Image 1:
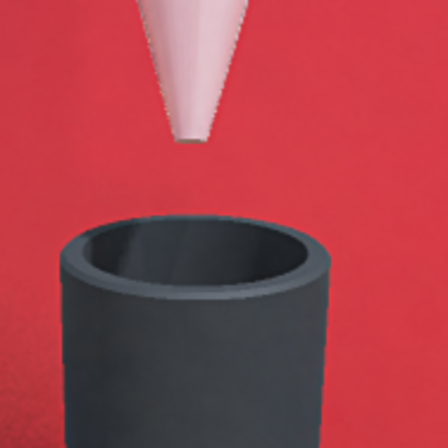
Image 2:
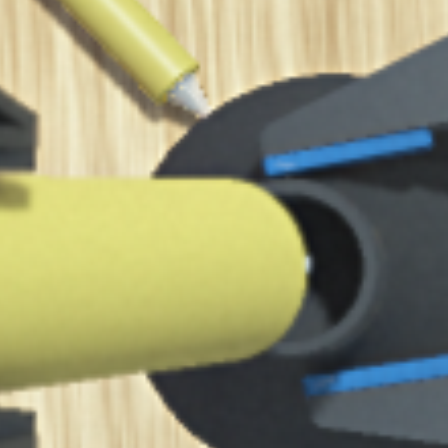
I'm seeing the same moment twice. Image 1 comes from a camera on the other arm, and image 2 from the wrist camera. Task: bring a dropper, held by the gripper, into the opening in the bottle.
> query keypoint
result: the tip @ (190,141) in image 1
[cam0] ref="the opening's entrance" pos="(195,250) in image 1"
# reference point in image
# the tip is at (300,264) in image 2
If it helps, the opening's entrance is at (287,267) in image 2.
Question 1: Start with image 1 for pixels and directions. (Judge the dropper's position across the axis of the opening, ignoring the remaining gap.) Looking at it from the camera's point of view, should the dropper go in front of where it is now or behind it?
behind

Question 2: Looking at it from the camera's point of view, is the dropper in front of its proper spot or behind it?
front

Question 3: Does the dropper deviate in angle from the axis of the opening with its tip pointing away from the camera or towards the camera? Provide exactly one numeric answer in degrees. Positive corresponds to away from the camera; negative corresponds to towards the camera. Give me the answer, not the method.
-21.4

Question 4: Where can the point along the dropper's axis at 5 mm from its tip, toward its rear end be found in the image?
(191,67)

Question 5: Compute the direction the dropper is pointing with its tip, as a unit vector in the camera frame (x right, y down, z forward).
[-0.01, 0.99, 0.13]

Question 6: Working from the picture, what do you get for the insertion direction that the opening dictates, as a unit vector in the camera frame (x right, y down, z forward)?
[0.00, 0.88, 0.48]

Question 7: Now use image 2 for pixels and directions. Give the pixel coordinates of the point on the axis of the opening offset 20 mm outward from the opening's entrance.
(265,260)

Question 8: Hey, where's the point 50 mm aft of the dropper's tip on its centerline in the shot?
(28,281)

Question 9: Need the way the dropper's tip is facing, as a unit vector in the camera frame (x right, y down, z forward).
[0.64, 0.00, 0.77]

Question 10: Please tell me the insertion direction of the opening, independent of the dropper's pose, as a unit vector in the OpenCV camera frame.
[0.32, 0.07, 0.95]

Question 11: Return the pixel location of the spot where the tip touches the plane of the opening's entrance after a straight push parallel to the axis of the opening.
(308,267)

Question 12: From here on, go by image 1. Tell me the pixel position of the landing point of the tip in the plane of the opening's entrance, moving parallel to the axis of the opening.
(188,259)
